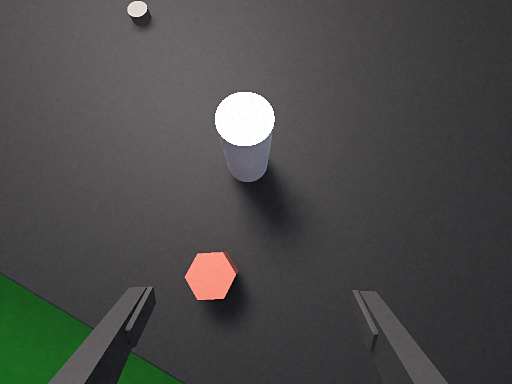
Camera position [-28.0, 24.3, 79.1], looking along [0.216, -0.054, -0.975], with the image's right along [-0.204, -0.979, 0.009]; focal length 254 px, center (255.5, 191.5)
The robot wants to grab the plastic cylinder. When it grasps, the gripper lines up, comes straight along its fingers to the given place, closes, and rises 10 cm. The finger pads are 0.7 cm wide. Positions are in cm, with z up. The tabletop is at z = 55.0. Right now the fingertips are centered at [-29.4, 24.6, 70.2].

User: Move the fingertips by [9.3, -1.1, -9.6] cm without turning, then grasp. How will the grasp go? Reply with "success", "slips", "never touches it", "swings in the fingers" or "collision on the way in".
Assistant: success

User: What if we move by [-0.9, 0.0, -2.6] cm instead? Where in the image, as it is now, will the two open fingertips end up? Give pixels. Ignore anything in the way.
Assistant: [181, 306] and [333, 309]

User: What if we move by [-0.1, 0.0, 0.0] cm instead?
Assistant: [155, 298] and [351, 301]

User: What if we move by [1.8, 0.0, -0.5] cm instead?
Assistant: [154, 240] and [331, 243]

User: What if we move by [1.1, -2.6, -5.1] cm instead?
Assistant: [236, 246] and [355, 249]
